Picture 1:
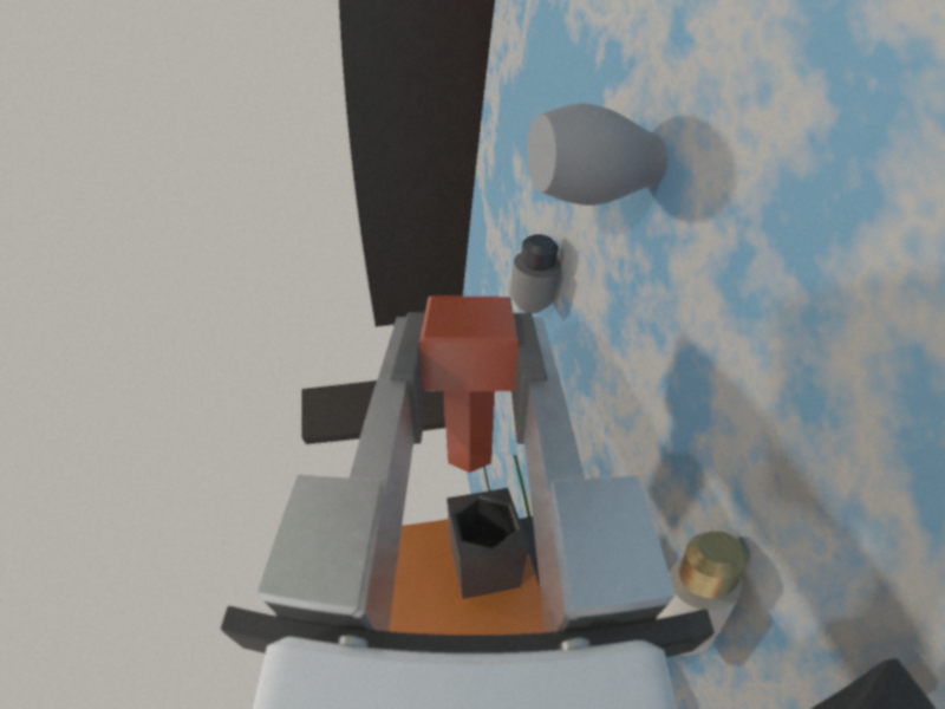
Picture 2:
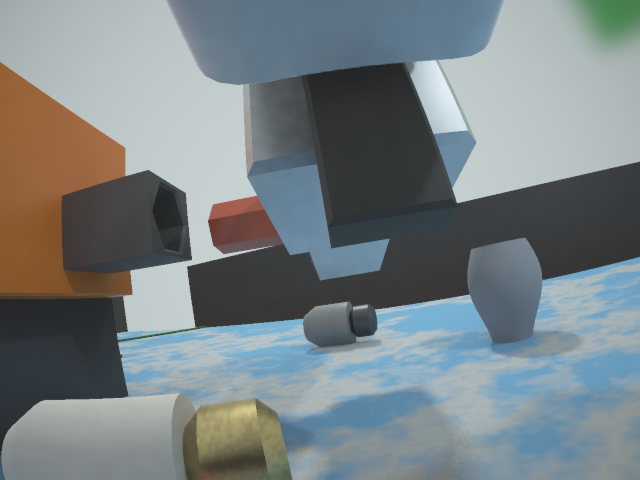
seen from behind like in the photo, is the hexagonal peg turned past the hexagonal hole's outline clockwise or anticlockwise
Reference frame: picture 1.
clockwise

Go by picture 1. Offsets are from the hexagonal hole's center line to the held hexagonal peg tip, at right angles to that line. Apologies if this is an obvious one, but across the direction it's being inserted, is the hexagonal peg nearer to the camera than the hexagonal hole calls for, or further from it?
further

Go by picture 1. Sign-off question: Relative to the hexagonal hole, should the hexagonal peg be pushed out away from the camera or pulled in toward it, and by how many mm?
In toward the camera, 28.2 mm

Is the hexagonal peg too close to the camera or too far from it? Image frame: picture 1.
Too far

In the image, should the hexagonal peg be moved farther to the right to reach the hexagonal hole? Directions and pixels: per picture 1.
Yes

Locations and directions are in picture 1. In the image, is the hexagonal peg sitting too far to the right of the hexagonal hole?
No

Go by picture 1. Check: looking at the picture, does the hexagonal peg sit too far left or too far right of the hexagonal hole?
Too far left
